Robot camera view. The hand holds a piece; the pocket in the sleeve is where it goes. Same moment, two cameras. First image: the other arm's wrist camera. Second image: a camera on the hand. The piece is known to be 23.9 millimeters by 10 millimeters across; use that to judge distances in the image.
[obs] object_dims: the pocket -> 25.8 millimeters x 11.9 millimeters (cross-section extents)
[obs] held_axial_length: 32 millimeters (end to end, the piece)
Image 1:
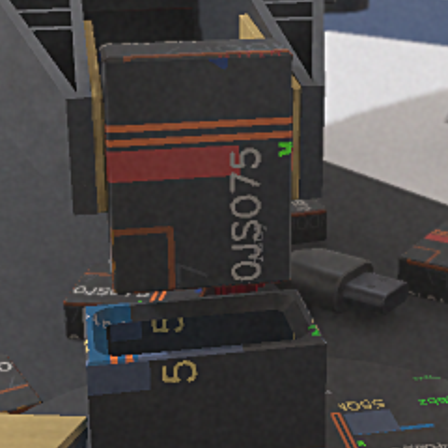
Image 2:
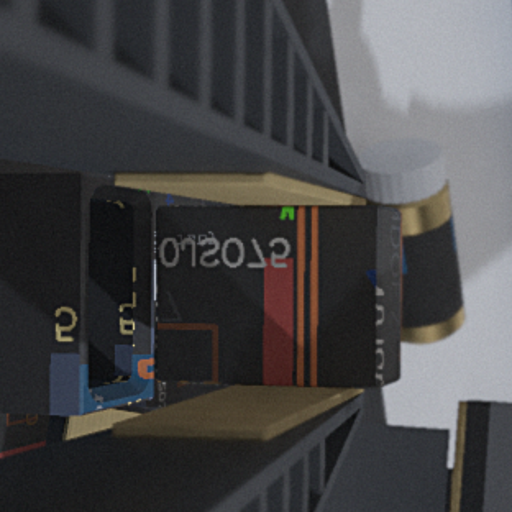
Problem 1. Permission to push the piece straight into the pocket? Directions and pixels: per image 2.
Yes. It's lined up and straight, so push it straight in.
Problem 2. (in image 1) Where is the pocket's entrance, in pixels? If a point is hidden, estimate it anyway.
(199, 322)
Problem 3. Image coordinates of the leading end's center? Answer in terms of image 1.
(199, 275)
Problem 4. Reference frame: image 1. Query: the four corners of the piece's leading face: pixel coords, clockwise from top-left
(113, 269), (274, 257), (287, 281), (117, 295)
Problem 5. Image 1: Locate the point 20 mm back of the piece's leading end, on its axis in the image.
(196, 134)
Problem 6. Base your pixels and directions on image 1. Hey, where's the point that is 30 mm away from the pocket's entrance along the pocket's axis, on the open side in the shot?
(193, 114)
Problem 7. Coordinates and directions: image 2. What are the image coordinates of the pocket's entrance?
(121, 293)
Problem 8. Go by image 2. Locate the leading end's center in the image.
(172, 293)
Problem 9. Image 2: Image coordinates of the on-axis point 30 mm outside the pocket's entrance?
(326, 296)
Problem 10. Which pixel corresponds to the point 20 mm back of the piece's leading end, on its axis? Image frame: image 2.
(309, 295)
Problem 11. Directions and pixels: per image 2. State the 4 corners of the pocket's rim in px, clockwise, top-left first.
(97, 197), (145, 203), (143, 380), (95, 390)
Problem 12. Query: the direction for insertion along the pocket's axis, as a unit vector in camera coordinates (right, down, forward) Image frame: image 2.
[-0.99, -0.01, 0.17]
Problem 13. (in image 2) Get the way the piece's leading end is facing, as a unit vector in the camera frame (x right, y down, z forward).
[-0.99, -0.01, 0.17]
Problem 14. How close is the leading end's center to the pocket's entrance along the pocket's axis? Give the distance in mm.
7.4 mm
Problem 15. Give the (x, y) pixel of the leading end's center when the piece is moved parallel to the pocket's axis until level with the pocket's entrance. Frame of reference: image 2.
(123, 292)
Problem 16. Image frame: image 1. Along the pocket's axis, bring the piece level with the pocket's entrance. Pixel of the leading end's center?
(200, 324)
